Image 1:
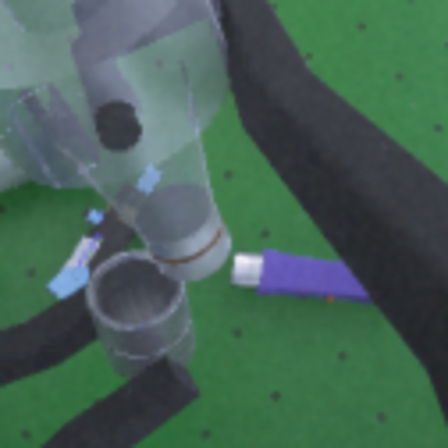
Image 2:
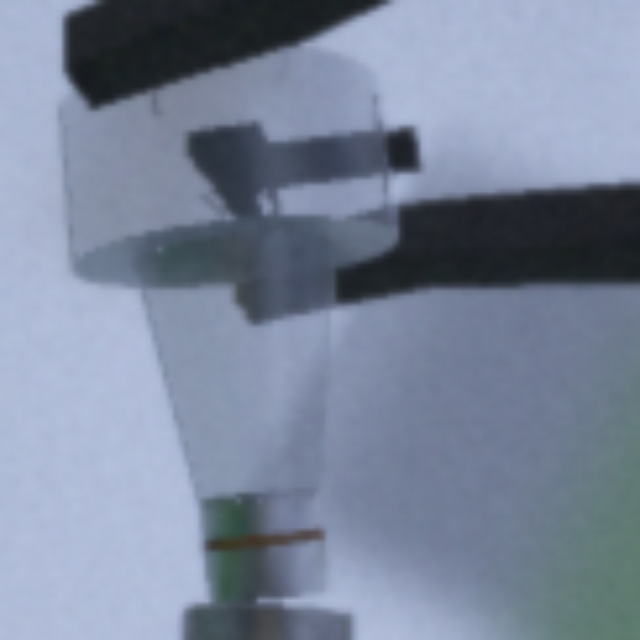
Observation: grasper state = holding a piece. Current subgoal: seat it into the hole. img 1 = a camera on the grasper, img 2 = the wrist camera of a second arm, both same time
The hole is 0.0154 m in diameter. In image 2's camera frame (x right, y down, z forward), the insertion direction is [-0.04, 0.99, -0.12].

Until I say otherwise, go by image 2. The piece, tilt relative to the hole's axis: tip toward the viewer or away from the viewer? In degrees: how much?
Away, 10°
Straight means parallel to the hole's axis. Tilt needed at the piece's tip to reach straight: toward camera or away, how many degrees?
Toward, 10°
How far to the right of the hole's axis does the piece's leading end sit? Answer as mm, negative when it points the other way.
-0.1
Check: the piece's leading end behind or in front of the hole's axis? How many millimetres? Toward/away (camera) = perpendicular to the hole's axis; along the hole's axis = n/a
Behind, 13.3 mm
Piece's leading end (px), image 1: (194, 252)
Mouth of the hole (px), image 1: (134, 287)
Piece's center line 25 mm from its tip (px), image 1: (151, 168)
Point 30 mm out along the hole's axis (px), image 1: (107, 191)
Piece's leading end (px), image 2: (268, 595)
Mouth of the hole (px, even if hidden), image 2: (268, 610)
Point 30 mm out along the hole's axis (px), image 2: (280, 353)
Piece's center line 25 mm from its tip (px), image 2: (248, 394)
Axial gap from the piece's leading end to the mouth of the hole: 2.8 mm
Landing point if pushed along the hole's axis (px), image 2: (267, 618)
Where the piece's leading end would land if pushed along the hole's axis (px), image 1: (196, 260)
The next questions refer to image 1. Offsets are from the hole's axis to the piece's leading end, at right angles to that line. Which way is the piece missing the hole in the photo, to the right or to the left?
It's missing it to the right.
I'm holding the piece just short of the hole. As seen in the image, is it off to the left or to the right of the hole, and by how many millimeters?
To the right, 12.9 mm
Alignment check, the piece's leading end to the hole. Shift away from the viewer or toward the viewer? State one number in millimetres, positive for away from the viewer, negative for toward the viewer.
-3.3
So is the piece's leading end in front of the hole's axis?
No
